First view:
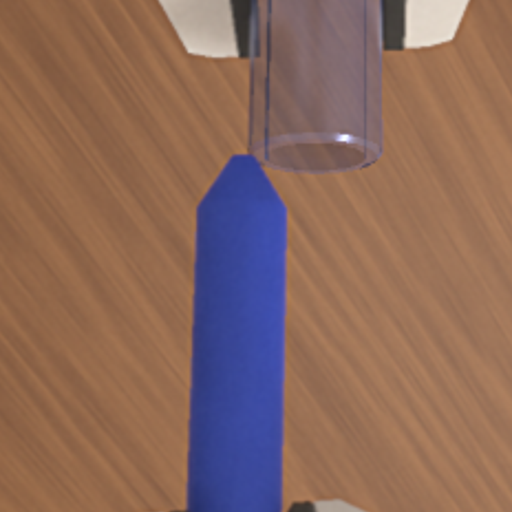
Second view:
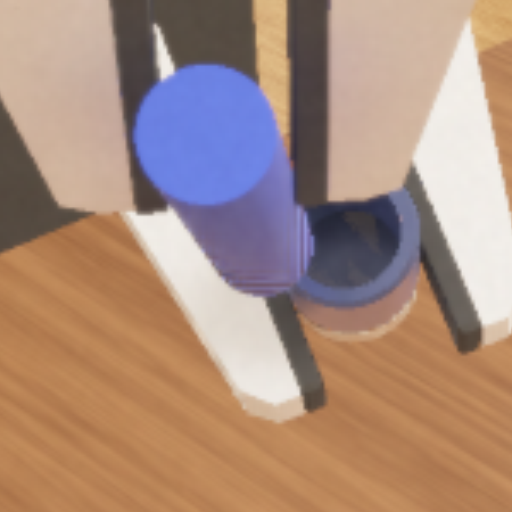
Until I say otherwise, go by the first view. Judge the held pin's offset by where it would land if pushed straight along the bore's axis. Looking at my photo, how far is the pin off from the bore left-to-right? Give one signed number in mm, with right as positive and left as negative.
-5.4 mm

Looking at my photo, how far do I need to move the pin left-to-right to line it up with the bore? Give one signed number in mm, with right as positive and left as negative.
+5.4 mm
